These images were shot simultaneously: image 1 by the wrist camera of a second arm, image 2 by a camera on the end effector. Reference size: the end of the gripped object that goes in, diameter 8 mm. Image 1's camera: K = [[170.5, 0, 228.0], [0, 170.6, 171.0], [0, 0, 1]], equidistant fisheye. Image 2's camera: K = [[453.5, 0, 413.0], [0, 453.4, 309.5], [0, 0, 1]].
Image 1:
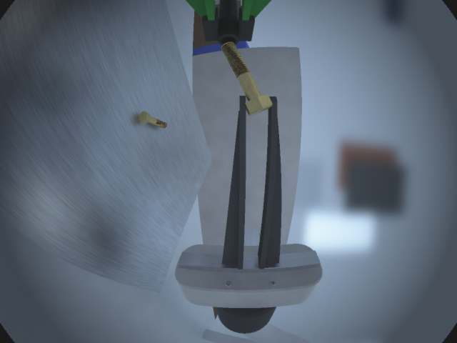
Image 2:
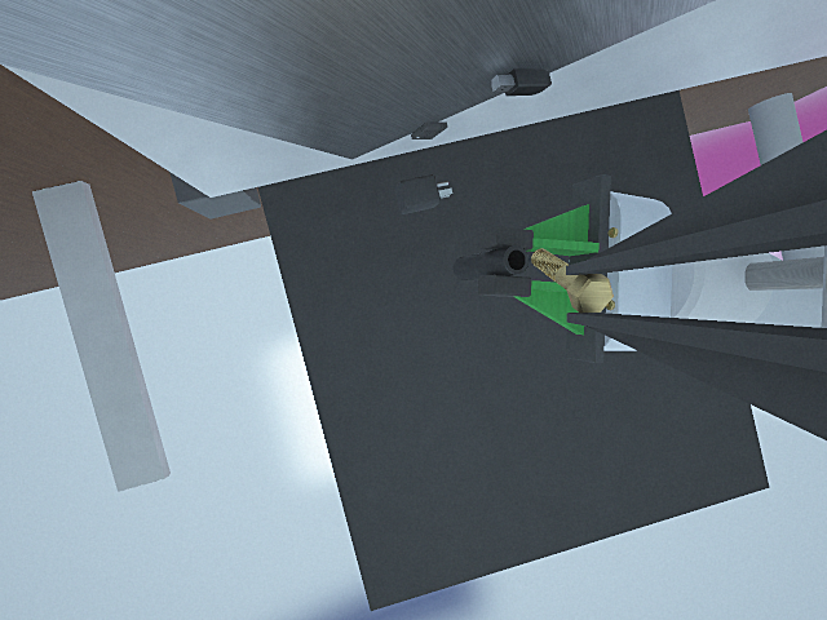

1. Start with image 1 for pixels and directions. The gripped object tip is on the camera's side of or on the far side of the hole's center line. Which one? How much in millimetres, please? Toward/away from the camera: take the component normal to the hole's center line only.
camera's side, 5.5 mm

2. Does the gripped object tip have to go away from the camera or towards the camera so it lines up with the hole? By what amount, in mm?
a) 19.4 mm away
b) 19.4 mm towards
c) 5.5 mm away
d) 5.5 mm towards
c

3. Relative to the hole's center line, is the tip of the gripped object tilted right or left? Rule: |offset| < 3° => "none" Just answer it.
left

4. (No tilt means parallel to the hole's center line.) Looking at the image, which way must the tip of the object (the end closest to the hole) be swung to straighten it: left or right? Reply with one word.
right

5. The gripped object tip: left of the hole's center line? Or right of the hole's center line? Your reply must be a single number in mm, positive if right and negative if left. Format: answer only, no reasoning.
-0.7

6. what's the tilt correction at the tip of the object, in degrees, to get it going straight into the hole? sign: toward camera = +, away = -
-7°
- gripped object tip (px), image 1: (227, 45)
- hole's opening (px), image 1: (228, 41)
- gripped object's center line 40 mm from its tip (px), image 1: (258, 106)
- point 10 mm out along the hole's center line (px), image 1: (228, 53)
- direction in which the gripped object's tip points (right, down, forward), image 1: [-0.40, -0.90, -0.15]
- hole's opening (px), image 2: (516, 260)
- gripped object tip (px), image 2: (539, 257)
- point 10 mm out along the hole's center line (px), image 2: (530, 257)
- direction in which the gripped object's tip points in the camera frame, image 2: [-0.18, -0.41, 0.89]
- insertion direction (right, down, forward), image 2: [-0.33, -0.02, 0.94]
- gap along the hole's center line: 8.5 mm
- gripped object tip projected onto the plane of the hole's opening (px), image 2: (528, 259)
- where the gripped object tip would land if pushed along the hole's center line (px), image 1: (227, 35)
